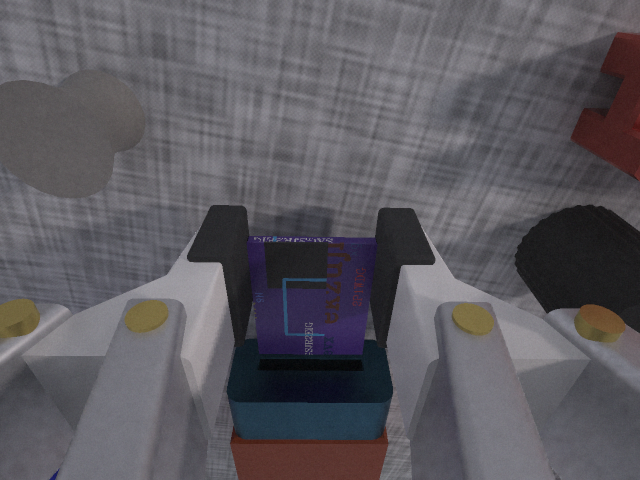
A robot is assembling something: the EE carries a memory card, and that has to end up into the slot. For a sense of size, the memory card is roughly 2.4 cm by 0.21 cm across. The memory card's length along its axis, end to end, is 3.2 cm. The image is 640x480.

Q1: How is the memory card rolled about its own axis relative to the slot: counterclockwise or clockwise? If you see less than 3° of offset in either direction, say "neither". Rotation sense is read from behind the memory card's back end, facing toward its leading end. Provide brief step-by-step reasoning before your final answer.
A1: Across its leading end, its midline runs from [259, 350] to [361, 351]
Matched to the slot, that would run from [259, 350] to [361, 351]
So it's rolled about 0°
Final answer: neither
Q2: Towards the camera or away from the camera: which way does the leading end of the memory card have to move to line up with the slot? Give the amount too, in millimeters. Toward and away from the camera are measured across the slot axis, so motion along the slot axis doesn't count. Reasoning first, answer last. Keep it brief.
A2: Leading end at [310, 351], slot at [310, 364]
Gap along the axis ≈ 4.8 mm
Pushed straight in, it lands at [310, 364]
Its miss has a component of 0.0 px away from the camera
Scale that way ≈ 3.5 px/mm
Offset = 0.0 / 3.5 = 0.0 mm
Final answer: 0.0 mm
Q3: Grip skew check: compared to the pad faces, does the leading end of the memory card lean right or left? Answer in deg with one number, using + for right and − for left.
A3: 0
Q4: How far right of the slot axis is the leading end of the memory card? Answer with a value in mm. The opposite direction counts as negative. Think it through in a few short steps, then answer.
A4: Leading end at [310, 351], slot at [310, 364]
Gap along the axis ≈ 4.8 mm
Pushed straight in, it lands at [310, 364]
Its miss has a component of 0.0 px right
Scale that way ≈ 4.12 px/mm
Offset = 0.0 / 4.12 = 0.0 mm
Final answer: 0.0
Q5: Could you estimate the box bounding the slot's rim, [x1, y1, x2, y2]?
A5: [257, 358, 362, 370]
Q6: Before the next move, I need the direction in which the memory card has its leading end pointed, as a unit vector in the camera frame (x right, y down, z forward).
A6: [-0.02, 0.82, 0.57]
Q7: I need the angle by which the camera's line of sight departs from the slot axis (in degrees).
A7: 36
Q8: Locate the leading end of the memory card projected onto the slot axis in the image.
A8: [310, 351]
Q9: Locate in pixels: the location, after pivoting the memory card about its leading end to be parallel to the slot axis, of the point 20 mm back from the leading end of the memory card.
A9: [311, 287]
